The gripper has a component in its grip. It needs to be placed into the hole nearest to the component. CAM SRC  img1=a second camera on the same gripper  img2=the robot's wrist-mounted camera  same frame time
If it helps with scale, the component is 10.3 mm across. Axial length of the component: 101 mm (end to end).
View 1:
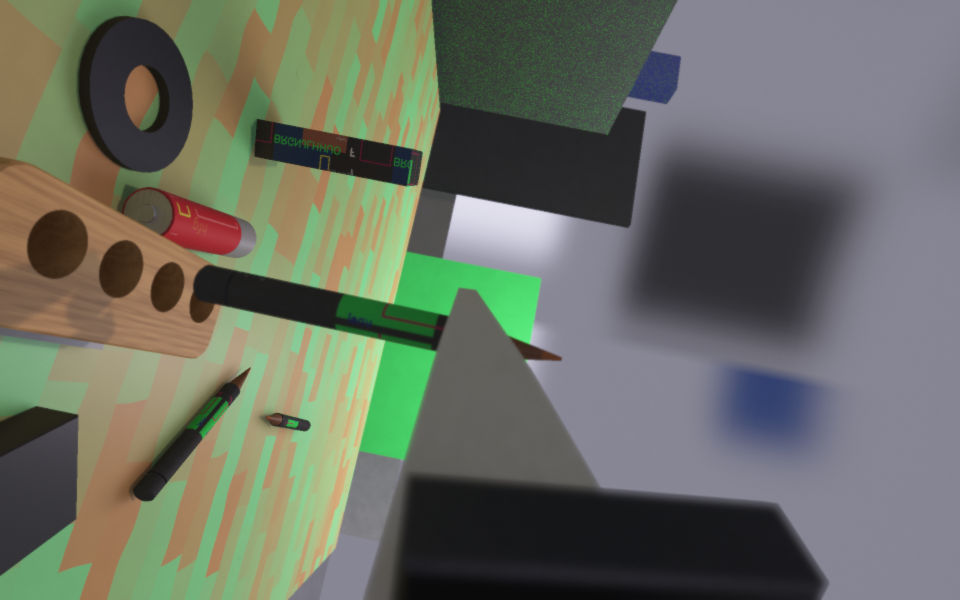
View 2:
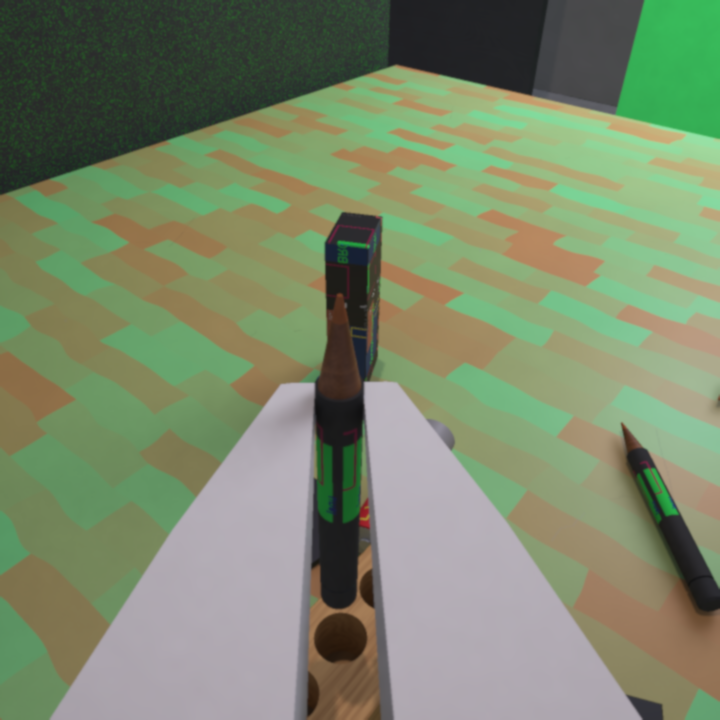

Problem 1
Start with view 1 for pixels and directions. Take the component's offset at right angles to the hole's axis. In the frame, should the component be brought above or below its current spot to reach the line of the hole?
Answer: Below
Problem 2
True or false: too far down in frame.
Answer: False
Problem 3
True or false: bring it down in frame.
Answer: True
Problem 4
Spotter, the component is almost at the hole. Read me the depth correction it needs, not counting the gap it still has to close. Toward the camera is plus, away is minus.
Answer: +0.6 mm
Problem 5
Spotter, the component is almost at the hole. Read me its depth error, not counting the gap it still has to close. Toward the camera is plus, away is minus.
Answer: -0.6 mm
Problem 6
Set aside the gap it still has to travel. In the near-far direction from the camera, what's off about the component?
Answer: It's too far from the camera.
